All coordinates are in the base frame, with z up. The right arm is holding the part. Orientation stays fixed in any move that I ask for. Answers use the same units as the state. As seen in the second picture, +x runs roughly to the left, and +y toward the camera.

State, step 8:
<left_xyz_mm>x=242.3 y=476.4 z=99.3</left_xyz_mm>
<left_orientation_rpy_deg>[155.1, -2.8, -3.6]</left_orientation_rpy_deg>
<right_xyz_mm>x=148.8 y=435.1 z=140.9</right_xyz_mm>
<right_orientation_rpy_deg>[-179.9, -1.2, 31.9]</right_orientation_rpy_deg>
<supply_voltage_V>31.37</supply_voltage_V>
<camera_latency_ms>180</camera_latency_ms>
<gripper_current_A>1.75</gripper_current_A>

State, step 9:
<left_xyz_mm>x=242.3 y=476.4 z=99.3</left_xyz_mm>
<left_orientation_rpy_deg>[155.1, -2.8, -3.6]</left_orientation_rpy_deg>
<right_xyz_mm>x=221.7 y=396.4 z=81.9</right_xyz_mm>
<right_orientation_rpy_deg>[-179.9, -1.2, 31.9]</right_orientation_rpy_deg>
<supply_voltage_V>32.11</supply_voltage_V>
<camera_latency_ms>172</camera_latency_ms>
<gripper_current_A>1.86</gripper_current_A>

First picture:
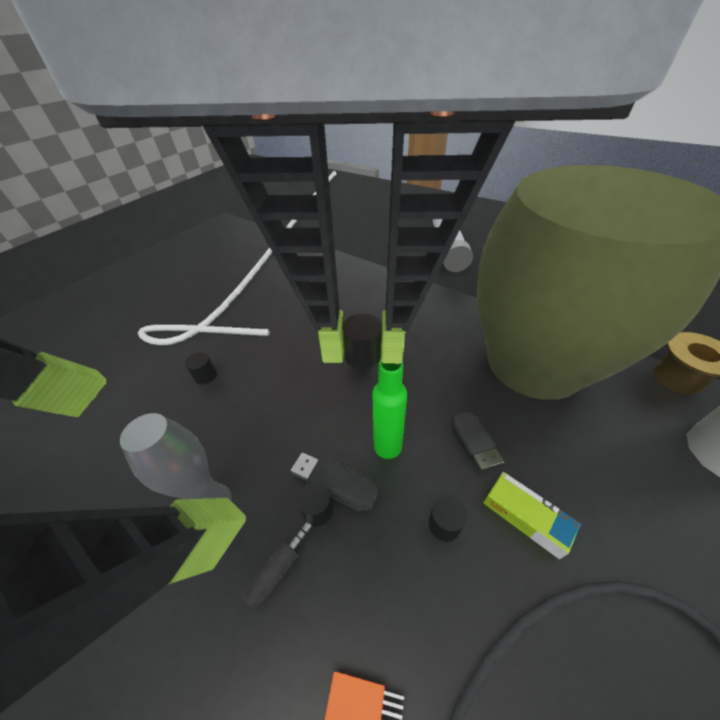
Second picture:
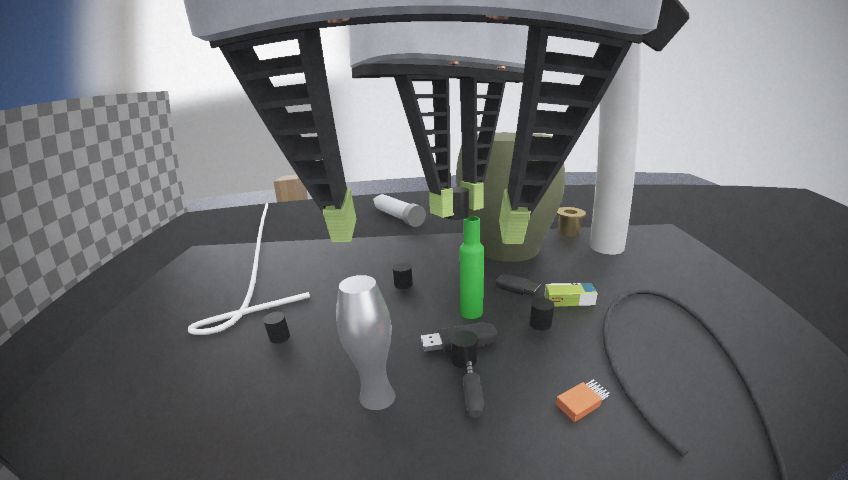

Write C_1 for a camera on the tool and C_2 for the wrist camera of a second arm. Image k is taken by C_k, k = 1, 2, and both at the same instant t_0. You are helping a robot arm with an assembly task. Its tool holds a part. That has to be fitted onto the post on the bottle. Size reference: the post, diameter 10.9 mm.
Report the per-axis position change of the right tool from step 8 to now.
x=72.9 y=-38.7 z=-59.0
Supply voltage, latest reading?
32.11 V
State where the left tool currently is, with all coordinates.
x=242.3 y=476.4 z=99.3
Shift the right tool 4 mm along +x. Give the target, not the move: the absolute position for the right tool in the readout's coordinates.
x=225.7 y=396.4 z=81.9
